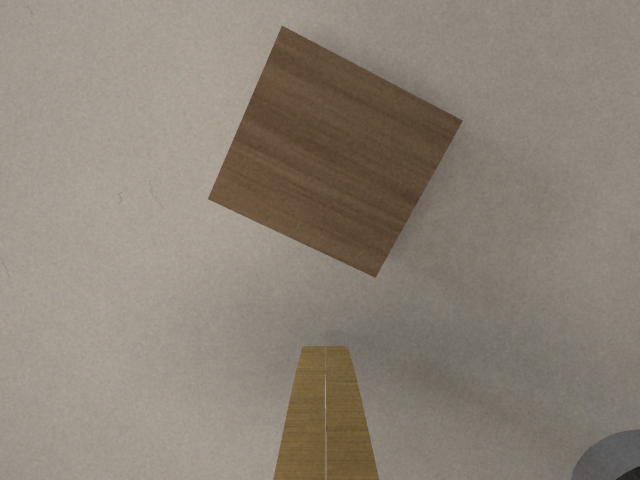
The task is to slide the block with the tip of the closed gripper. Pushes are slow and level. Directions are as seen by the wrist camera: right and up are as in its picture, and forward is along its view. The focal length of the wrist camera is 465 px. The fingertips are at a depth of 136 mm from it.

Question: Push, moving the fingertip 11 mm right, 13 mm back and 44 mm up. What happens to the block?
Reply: It slides, and turns counterclockwise by about 30° (seen from above).

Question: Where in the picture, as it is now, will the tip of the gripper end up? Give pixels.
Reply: (366, 197)

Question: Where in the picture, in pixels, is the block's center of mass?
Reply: (331, 155)

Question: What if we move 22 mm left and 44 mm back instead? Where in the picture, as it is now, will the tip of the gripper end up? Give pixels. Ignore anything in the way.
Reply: (218, 405)

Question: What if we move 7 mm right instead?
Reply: (348, 351)

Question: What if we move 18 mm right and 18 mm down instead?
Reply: (385, 414)

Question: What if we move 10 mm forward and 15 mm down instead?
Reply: (324, 392)
